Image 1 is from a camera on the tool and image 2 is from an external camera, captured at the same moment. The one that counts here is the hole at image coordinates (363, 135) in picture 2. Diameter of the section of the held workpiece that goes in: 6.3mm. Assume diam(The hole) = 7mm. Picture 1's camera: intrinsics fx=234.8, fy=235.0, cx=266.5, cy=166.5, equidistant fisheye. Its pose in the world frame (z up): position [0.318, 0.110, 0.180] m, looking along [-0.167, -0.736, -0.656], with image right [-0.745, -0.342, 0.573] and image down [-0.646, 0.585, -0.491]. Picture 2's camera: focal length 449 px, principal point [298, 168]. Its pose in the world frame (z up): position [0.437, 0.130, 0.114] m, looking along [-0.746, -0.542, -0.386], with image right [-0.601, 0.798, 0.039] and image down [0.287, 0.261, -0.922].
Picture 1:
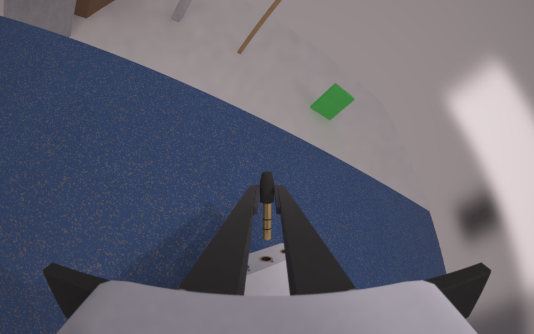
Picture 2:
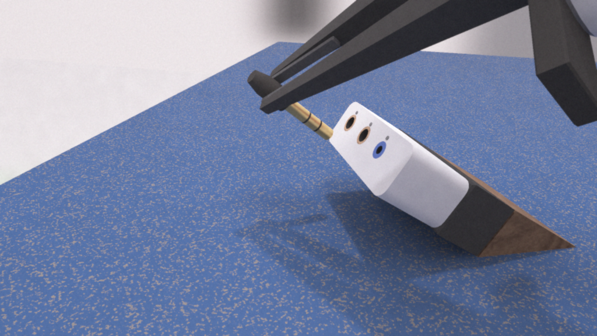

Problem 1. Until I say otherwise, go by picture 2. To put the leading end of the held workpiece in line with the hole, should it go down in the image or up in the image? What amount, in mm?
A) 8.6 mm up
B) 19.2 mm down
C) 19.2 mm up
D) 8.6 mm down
A
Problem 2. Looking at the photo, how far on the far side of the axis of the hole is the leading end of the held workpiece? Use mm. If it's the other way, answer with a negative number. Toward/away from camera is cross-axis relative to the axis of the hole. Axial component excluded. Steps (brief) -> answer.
Picture 2: leading end at [330, 135], hole at [363, 135]
Picture 1: leading end at [266, 238], hole at [266, 258]
Let g be the gap along the axis, d the offset away from picture 2's camera, and s the offset downward in picture 2
s ≈ 8.6 mm
In picture 2 it looks 13.9 mm out along the axis: 0.89 g + 0.46 d - 0.01 s = 13.9
In picture 1 it looks 0.6 mm across the axis (right is positive): 0.67 d - 0.74 s = 0.6
Solving: g = 10.3 mm, d = 10.4 mm
=> 10.4
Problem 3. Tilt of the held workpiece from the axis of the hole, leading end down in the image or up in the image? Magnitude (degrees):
Down, 6°
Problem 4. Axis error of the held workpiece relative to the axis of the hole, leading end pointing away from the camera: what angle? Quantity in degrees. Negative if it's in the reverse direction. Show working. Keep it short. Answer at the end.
Leading end at [330, 135]
50 mm back along its center line: [252, 76]
If it were straight, that would be at [244, 84]
The difference has a component of 2.7 px toward the camera
At about 0.46 px/mm, that's 2.7 / 0.46 = 5.9 mm
Its back end leans asin(5.9 / 50) = 7° that way, so its leading end points away from the camera
=> 7
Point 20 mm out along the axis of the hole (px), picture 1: [266, 232]
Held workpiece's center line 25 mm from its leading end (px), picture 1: [266, 207]
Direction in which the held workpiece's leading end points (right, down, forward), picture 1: [0.00, 0.98, 0.20]
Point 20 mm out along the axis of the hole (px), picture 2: [331, 115]
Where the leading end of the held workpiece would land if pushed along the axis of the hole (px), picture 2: [345, 145]
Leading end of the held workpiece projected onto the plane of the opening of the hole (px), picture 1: [266, 251]
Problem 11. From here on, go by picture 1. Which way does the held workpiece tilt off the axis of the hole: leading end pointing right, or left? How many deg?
0°
